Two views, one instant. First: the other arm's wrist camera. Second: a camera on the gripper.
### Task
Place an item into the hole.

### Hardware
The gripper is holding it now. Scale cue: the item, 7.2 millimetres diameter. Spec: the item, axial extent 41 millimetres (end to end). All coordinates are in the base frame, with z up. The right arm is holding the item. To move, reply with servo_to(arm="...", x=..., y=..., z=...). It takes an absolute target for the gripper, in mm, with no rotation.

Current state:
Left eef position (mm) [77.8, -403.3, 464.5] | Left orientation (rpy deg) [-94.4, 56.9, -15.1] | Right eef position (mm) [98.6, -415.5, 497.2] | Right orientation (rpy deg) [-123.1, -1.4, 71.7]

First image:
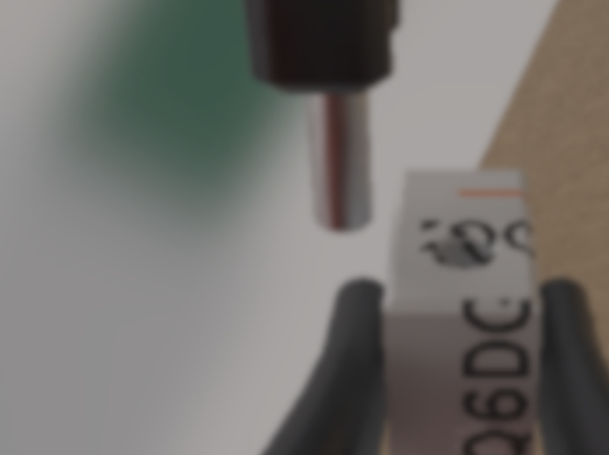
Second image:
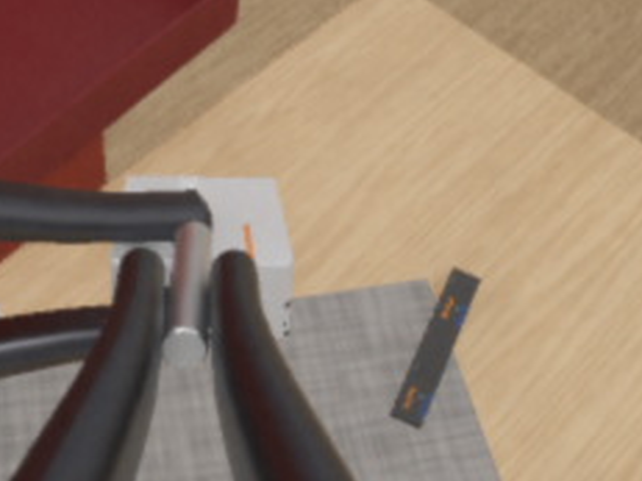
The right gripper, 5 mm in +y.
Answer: servo_to(arm="right", x=98.6, y=-410.5, z=497.2)
